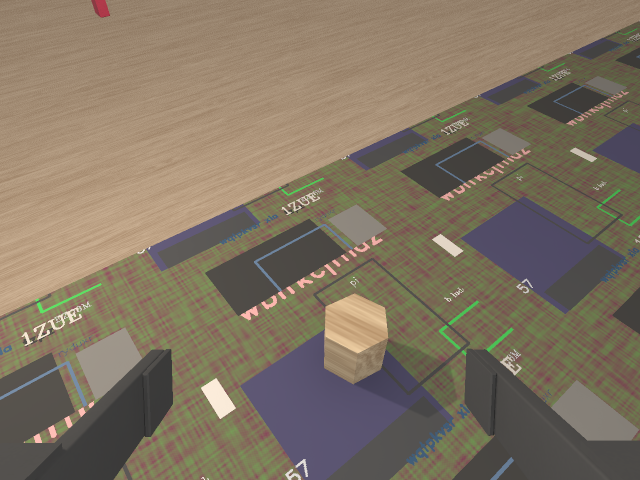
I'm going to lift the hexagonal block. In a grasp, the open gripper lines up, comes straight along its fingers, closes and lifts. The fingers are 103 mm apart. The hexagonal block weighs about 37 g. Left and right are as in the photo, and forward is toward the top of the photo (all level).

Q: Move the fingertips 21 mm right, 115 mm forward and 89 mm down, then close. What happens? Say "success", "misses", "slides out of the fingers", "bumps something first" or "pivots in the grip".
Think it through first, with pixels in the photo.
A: Open fingertips: (273, 280) and (424, 280)
Their height above the table: 56 mm
Way in: clear.
Between the pads: nothing. They close 8 mm to the side of it.
Answer: misses

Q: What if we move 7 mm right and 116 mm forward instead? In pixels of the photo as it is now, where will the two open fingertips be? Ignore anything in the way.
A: (237, 173) and (428, 174)

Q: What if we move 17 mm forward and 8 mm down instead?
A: (187, 344) and (449, 344)

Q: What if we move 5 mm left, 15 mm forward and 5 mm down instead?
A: (172, 346) and (440, 346)

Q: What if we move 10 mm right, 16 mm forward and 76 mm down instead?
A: (235, 418) and (439, 417)

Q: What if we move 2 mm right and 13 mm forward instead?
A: (185, 342) and (460, 342)

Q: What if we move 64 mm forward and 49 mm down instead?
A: (222, 308) and (414, 308)

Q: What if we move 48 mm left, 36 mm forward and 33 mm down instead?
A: (104, 336) and (327, 336)
